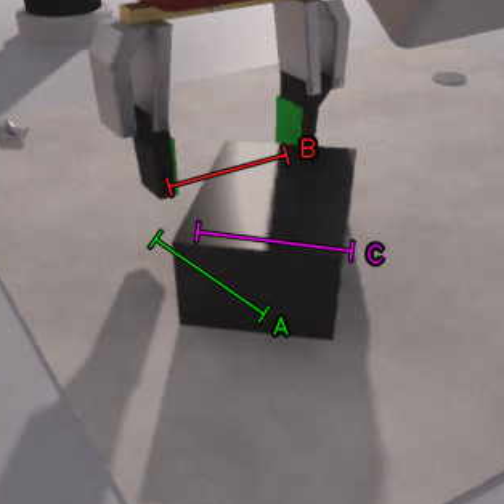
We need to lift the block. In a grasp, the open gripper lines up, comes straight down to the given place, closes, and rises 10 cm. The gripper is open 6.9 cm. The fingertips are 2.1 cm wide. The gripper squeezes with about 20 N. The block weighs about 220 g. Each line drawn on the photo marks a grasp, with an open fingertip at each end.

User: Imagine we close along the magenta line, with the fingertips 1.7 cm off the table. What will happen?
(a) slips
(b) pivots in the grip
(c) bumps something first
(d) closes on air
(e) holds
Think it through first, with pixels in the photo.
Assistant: Open fingertips: [197, 231] and [351, 251]
Way in: clear.
The fingers overlap it by 2.1 cm from their tips.
Width at the pads: 6.4 cm
Once gripped, the pads press on it about 5° from head-on.
Weight: about 220 g
Center of mass: [273, 230], 0.5 cm horizontally from the middle of where it's gripped
The pads can hold that.
Answer: e
